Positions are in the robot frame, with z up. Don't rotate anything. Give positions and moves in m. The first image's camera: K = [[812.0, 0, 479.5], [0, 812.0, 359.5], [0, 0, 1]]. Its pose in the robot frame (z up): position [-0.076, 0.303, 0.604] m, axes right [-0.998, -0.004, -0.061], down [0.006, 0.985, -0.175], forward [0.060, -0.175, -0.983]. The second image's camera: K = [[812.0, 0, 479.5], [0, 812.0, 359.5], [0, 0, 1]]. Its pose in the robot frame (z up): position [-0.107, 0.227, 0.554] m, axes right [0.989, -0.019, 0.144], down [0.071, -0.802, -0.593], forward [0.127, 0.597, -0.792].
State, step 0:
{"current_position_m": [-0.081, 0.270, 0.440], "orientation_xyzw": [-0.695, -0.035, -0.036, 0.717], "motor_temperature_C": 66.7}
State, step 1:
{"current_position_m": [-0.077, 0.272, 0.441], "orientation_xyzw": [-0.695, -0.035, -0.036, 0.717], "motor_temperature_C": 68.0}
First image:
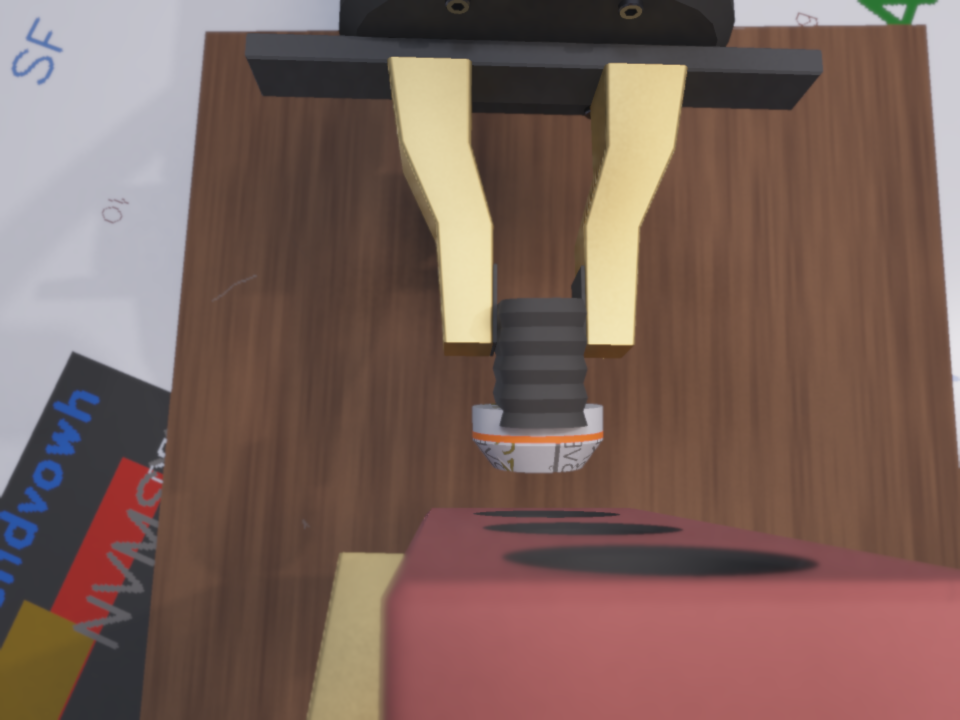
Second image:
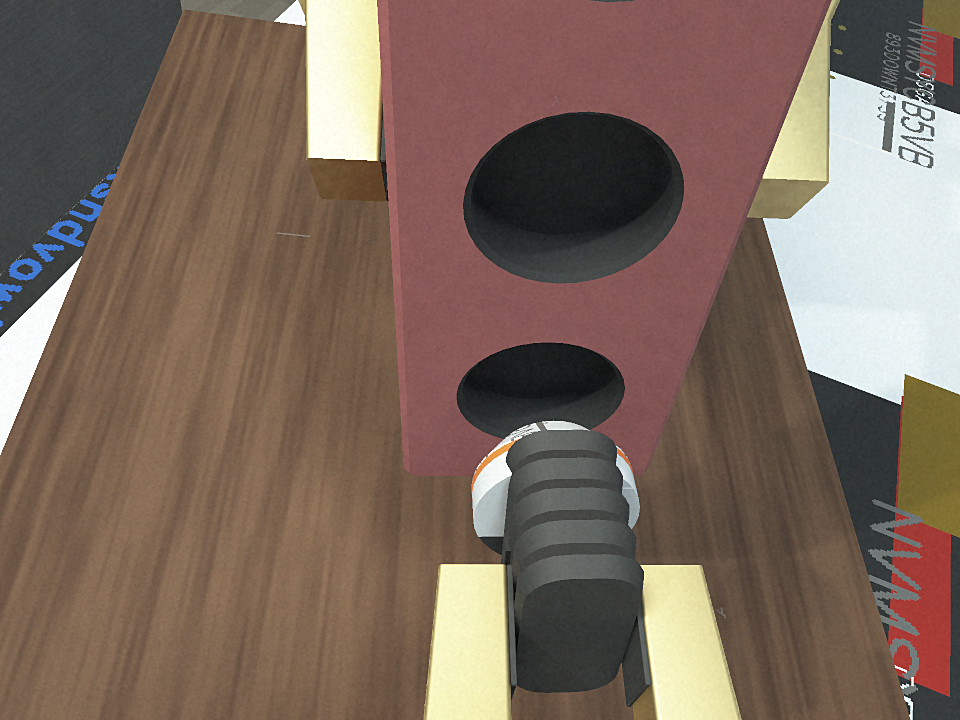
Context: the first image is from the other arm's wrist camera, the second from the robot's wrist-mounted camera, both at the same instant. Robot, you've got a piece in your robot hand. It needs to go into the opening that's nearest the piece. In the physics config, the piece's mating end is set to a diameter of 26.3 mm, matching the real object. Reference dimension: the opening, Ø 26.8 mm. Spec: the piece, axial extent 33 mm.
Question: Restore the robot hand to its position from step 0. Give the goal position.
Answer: [-0.081, 0.270, 0.440]
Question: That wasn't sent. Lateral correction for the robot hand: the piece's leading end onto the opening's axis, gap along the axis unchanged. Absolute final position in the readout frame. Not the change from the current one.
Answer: [-0.079, 0.272, 0.446]
